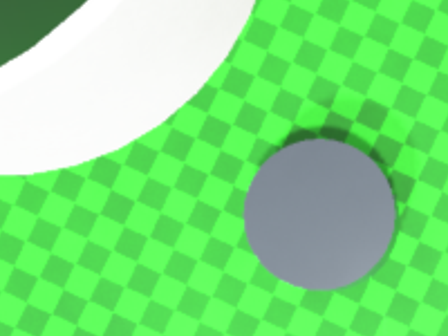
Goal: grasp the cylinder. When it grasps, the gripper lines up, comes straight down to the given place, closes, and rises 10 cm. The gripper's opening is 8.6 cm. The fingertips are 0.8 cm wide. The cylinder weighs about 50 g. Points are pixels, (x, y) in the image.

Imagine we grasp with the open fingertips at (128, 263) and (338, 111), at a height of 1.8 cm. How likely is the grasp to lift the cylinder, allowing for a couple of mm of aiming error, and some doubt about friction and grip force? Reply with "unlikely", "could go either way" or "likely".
unlikely
